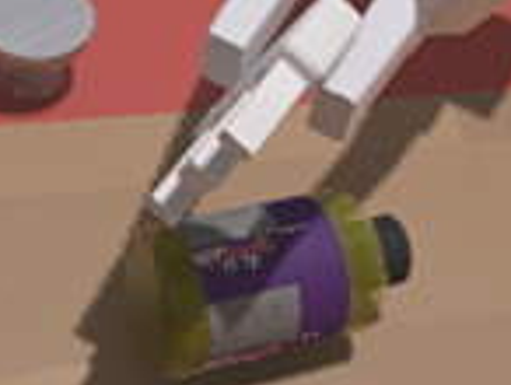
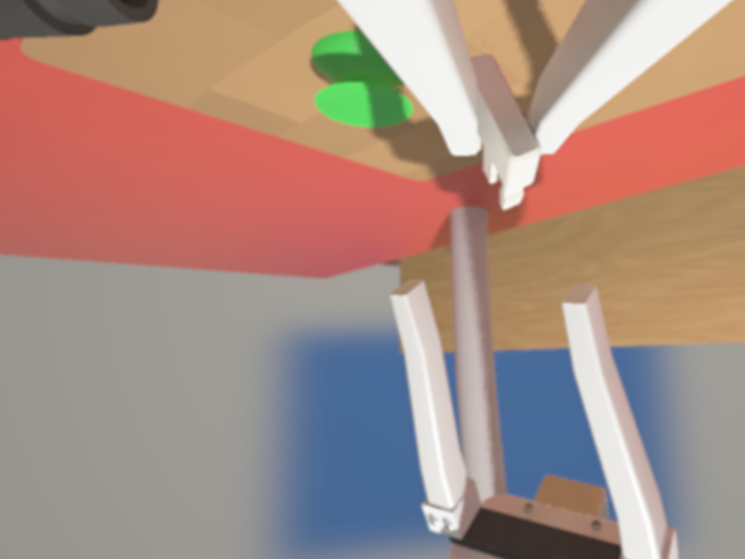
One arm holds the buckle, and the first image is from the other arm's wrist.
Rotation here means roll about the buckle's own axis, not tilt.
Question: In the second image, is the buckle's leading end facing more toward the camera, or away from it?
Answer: Away
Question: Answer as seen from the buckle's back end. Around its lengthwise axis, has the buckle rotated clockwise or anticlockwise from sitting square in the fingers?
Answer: Anticlockwise
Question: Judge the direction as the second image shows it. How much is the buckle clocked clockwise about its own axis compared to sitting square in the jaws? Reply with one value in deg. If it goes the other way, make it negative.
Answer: -23
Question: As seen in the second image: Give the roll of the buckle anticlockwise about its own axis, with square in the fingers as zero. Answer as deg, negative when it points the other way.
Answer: 23
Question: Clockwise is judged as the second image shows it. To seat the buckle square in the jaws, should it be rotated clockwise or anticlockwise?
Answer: Clockwise
